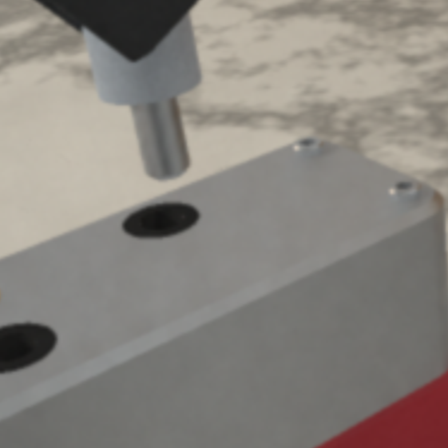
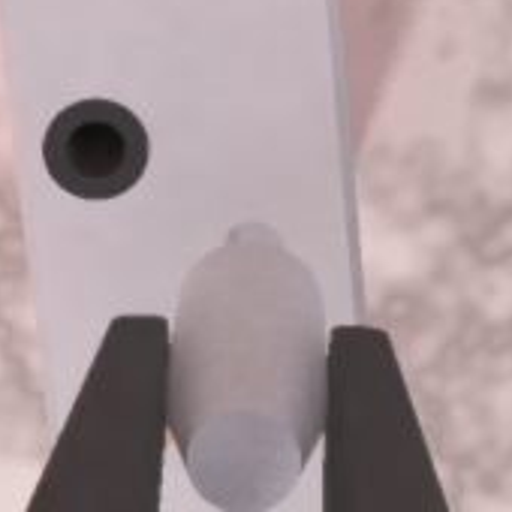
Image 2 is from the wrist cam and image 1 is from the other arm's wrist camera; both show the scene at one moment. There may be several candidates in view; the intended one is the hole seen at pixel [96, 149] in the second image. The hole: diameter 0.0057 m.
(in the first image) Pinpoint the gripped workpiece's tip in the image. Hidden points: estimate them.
(169, 173)

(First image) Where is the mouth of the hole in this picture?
(161, 220)

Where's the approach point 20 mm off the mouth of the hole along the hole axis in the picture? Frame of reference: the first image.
(136, 79)

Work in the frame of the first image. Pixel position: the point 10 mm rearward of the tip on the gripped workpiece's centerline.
(152, 94)

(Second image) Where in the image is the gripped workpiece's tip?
(253, 246)

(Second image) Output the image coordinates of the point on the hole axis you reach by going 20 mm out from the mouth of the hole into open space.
(79, 243)

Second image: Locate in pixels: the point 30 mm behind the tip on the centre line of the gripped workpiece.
(244, 451)

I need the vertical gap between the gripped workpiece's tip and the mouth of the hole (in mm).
13 mm

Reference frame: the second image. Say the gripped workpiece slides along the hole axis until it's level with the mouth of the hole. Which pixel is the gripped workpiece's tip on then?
(248, 184)

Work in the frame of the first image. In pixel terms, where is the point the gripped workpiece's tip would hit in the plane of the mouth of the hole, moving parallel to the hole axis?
(185, 270)

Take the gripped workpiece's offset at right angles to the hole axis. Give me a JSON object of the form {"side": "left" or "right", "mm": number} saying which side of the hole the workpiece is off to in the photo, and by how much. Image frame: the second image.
{"side": "right", "mm": 15}

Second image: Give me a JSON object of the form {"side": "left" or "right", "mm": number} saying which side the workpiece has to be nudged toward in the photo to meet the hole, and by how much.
{"side": "left", "mm": 15}

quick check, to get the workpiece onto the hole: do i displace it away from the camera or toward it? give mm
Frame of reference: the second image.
toward the camera, 3 mm

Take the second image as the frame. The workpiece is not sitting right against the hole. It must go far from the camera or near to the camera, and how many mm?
Near to the camera, by 3 mm.

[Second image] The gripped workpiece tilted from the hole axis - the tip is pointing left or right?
right

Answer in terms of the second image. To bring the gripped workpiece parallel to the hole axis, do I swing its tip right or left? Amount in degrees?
left, 3.0°

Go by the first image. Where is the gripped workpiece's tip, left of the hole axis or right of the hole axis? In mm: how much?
right, 2 mm

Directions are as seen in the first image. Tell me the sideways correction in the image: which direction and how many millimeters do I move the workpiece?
Left, 2 mm
